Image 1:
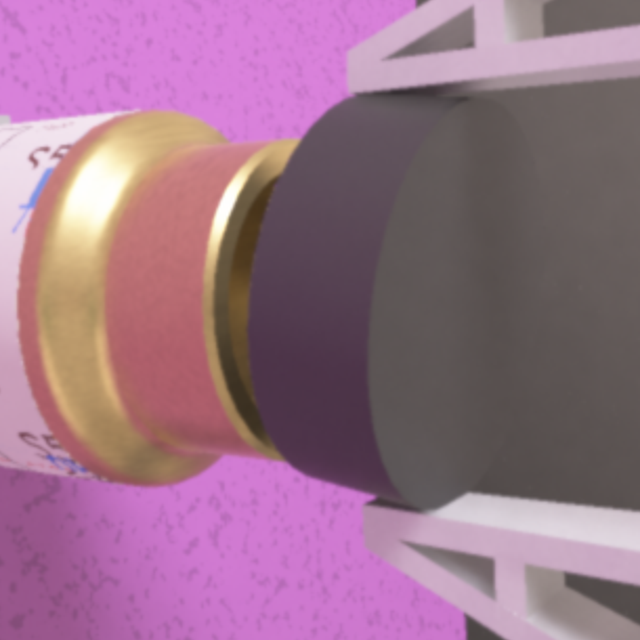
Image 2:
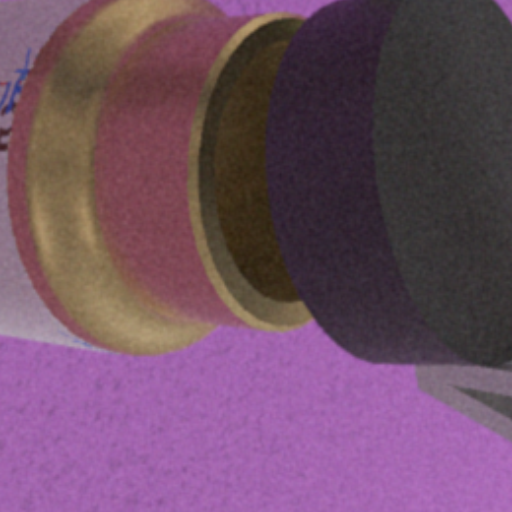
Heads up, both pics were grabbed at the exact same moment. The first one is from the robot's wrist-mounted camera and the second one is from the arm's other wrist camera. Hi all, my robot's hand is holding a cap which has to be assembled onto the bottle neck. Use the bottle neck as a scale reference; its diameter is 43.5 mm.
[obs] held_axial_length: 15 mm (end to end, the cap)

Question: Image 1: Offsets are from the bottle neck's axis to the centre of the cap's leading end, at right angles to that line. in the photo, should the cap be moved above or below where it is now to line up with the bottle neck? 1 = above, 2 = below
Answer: 2
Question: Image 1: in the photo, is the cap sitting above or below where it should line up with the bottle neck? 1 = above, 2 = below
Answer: 1
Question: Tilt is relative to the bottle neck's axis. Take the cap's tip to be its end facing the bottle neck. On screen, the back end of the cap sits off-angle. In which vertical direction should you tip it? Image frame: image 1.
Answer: Up
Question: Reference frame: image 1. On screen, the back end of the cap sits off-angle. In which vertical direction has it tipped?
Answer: Down
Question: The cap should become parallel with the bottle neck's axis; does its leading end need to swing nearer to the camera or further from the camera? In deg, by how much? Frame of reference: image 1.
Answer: further, 1°
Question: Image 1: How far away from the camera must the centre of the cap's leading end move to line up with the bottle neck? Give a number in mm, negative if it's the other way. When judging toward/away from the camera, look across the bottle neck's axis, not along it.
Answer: +4.2
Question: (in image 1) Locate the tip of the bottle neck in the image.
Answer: (307, 298)
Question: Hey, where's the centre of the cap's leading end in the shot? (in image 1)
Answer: (358, 285)
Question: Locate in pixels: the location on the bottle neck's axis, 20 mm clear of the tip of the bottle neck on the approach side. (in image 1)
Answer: (442, 301)
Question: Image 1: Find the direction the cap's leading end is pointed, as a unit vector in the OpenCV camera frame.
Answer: [-0.82, -0.09, 0.56]
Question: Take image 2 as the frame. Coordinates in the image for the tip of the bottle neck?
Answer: (298, 169)
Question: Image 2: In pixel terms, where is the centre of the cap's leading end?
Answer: (380, 176)
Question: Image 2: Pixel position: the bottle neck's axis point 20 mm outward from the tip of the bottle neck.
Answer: (428, 172)
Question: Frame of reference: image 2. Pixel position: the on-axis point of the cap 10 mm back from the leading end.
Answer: (445, 168)
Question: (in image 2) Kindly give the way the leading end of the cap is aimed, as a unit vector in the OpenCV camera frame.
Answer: [-0.79, 0.16, 0.59]
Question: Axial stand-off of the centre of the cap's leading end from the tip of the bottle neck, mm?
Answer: 10.3 mm
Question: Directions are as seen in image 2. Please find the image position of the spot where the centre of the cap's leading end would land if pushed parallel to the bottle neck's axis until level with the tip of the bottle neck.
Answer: (316, 174)
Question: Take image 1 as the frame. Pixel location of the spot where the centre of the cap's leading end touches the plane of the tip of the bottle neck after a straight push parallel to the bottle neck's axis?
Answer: (290, 285)
